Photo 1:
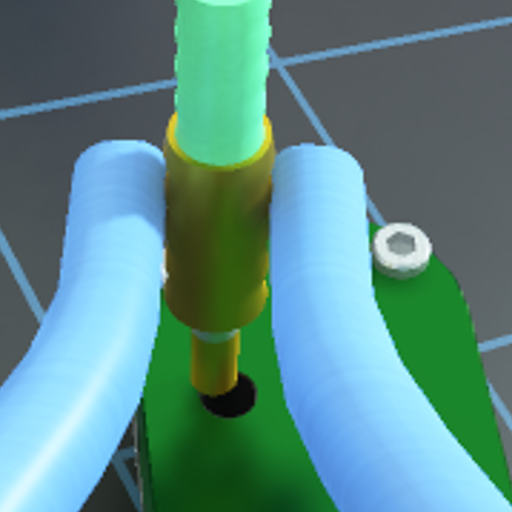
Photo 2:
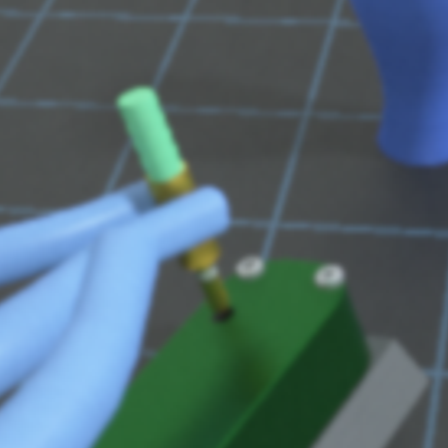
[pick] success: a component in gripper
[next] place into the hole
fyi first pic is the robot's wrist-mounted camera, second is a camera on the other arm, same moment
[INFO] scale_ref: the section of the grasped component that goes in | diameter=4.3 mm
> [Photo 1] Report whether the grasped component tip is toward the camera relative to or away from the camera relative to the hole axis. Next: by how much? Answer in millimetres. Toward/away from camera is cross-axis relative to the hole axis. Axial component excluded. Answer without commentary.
away, 1.0 mm

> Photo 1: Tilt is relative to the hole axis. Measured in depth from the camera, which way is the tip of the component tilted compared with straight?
Toward the camera

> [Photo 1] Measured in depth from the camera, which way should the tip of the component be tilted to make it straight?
Away from the camera
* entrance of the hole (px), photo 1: (228, 393)
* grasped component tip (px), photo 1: (213, 377)
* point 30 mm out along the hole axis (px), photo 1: (236, 181)
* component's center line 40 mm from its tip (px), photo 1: (221, 56)
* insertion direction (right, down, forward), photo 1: [-0.02, 0.60, 0.80]
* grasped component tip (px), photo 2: (220, 306)
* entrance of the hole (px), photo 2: (223, 315)
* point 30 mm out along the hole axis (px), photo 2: (167, 193)
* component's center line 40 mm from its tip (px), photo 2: (150, 134)
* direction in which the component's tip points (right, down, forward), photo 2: [0.27, 0.79, 0.55]
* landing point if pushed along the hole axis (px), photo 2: (222, 310)
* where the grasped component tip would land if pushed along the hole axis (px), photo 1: (213, 384)

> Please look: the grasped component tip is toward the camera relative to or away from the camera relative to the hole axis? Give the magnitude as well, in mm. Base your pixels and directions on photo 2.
away, 1.7 mm
